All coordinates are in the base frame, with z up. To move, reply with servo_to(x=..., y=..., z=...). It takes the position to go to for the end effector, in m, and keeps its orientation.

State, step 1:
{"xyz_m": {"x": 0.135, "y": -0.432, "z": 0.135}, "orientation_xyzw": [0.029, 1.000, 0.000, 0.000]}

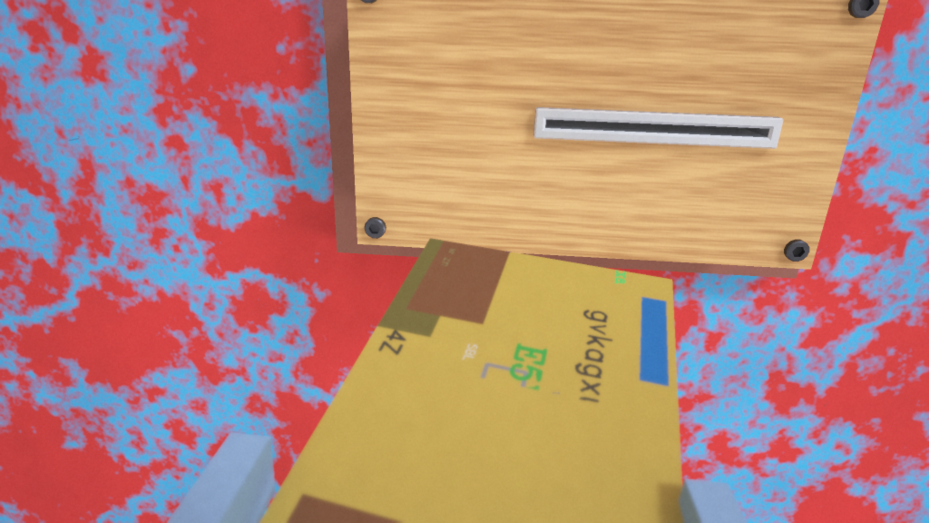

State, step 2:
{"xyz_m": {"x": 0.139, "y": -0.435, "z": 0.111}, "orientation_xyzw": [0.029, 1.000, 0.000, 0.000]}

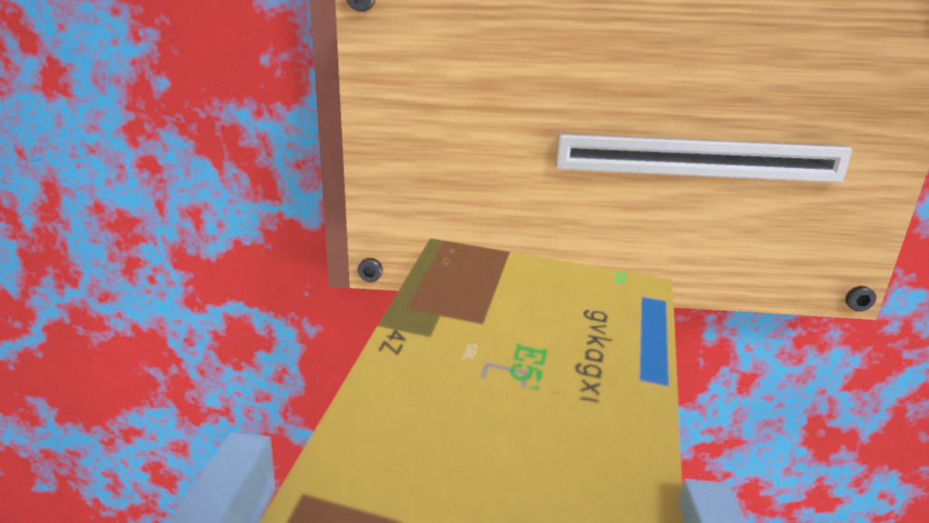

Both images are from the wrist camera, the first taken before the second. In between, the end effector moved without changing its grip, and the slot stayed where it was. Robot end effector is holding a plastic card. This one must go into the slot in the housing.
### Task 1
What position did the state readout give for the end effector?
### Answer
{"x": 0.139, "y": -0.435, "z": 0.111}
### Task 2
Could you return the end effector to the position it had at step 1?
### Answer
servo_to(x=0.135, y=-0.432, z=0.135)
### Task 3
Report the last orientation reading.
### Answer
[0.029, 1.000, 0.000, 0.000]
